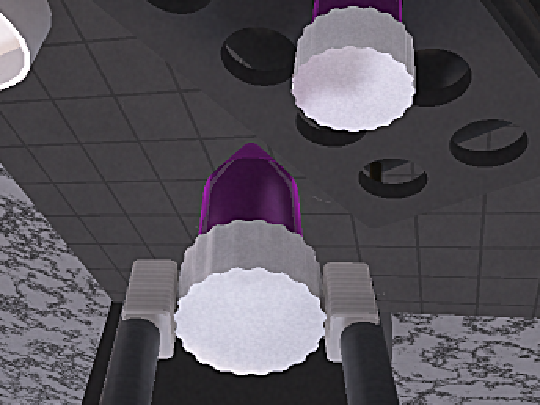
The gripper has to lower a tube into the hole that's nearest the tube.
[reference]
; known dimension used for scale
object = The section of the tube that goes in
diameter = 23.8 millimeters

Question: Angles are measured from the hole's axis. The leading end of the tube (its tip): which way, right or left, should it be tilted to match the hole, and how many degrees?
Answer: Right, 5°
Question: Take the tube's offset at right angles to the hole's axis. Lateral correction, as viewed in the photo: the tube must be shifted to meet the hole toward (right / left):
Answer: Left
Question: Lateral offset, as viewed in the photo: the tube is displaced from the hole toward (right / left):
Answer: Right
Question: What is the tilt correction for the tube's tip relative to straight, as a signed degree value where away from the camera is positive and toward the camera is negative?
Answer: -20°
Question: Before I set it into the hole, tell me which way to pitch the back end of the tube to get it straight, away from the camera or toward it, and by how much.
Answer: Away from the camera by 20°
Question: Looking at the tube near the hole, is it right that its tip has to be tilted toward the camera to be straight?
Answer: Yes
